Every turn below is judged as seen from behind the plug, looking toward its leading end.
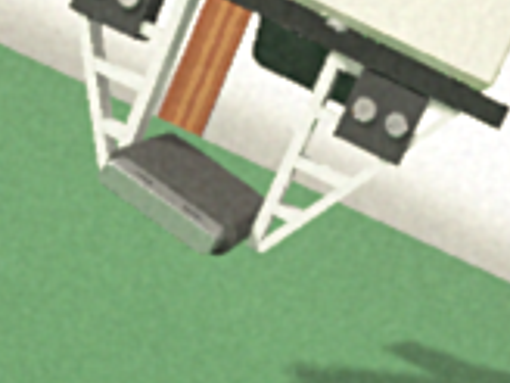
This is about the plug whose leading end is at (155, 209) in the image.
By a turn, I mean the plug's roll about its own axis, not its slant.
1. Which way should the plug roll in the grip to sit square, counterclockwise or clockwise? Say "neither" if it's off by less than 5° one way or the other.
Clockwise
